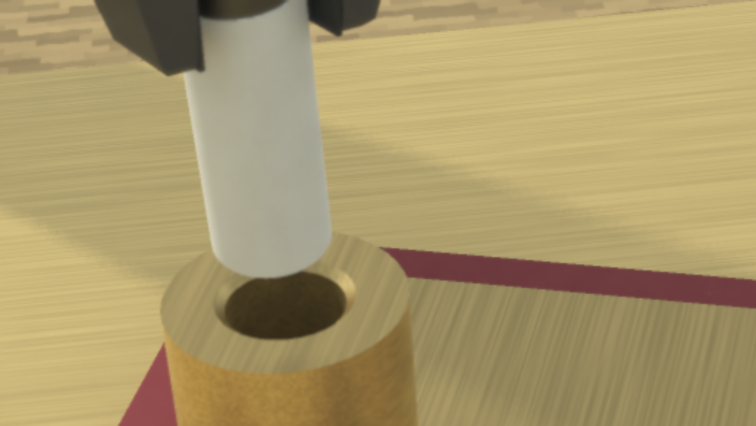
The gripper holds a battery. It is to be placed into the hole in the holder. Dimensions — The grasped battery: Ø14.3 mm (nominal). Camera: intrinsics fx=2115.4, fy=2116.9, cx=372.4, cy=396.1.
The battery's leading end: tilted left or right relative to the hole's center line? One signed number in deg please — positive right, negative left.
1

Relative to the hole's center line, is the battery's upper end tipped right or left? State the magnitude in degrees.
1° left

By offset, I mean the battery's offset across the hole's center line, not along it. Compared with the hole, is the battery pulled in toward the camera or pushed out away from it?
Pulled in

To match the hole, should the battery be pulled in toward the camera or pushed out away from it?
Pushed out

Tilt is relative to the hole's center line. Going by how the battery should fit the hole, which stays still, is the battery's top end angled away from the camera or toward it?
The top end is angled 8 degrees toward the camera.

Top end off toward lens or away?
toward

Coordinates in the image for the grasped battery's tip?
x=272, y=239

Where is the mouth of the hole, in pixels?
x=284, y=298

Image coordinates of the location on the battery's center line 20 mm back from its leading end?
x=253, y=105

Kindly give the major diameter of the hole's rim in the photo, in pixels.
123

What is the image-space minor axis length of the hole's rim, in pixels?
70

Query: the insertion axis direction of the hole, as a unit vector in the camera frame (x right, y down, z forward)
[0.07, 0.79, 0.61]

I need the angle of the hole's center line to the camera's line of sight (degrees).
55

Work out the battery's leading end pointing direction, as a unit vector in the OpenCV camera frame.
[0.07, 0.69, 0.72]

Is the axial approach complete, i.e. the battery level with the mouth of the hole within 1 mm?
No

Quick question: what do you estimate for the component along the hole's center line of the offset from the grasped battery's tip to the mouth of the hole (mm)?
13

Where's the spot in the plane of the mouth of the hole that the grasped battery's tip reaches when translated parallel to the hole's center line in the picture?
x=281, y=325
